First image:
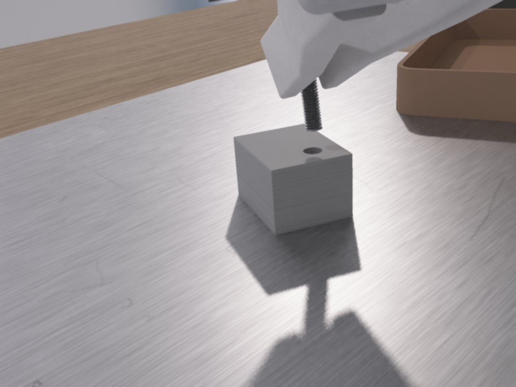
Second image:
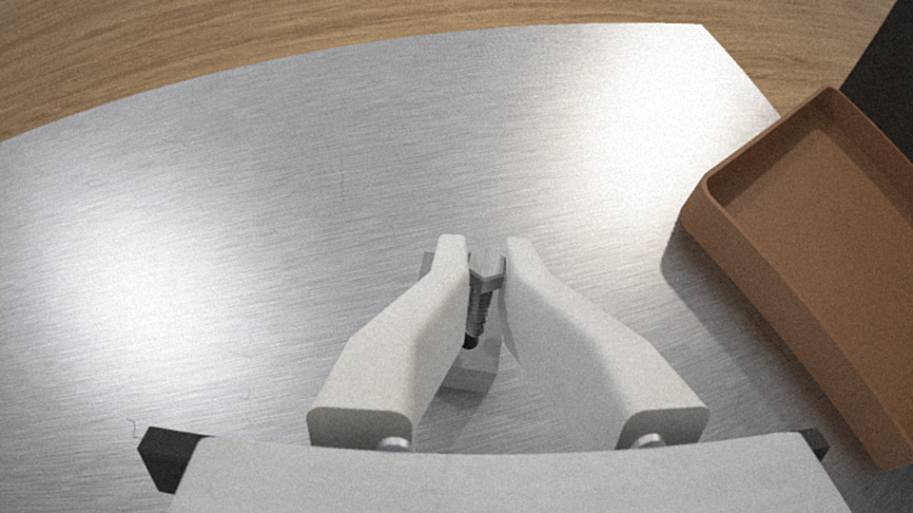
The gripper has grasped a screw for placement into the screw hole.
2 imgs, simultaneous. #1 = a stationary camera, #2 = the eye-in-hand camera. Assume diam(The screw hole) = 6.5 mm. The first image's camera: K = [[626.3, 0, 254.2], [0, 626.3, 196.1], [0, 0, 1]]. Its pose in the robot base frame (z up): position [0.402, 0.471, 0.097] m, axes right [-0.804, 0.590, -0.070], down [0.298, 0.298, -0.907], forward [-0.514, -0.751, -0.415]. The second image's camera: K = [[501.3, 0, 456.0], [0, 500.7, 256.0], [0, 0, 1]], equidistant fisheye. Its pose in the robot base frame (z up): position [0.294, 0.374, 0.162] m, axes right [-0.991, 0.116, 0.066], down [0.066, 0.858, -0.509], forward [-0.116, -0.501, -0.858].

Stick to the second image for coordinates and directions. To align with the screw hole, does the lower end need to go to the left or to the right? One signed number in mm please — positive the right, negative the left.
-1
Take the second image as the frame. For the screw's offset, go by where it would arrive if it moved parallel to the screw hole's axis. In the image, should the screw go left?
Yes
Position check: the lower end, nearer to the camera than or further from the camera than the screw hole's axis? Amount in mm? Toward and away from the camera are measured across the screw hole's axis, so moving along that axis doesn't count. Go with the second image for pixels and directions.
Further, 1 mm
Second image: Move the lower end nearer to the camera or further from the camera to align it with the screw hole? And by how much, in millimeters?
Nearer, 1 mm
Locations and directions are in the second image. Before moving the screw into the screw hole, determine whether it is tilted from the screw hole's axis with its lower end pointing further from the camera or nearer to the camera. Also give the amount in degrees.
Nearer, 8°
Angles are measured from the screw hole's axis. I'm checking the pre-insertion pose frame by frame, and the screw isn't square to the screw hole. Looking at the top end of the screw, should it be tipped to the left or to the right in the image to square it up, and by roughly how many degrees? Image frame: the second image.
To the right, about 2°
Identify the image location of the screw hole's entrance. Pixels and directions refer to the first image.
(312, 150)
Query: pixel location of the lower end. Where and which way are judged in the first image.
(313, 129)
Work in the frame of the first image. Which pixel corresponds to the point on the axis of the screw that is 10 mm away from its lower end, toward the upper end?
(310, 99)
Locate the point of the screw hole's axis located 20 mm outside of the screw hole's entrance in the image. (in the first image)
(310, 91)
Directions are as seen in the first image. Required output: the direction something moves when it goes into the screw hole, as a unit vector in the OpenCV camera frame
[0.07, 0.91, 0.42]
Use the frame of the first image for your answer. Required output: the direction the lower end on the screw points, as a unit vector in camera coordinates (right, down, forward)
[0.14, 0.94, 0.30]
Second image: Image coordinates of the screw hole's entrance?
(468, 339)
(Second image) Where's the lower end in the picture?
(474, 328)
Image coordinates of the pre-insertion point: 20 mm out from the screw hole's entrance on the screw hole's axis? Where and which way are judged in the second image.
(474, 311)
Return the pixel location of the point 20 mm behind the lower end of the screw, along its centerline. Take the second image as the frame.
(481, 288)
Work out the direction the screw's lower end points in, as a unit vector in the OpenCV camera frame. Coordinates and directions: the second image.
[-0.06, 0.63, 0.78]
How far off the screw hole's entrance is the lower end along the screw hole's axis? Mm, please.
7 mm
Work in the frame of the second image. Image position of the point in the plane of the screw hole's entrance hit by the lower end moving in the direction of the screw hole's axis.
(472, 337)
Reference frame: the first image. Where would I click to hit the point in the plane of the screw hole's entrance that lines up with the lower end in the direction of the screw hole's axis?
(314, 149)
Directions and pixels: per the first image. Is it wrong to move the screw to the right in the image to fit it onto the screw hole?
Yes
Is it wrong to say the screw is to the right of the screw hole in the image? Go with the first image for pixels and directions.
No
